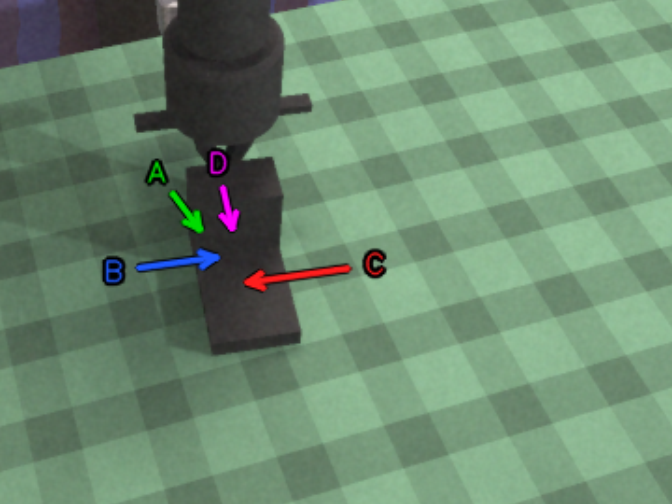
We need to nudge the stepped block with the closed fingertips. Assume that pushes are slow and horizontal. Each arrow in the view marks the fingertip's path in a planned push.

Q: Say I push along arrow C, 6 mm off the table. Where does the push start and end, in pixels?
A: From [347, 268] to [247, 282]

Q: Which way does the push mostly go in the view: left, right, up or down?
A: left

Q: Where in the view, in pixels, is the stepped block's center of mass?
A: [237, 239]

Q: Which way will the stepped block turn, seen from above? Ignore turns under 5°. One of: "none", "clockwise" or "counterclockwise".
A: clockwise
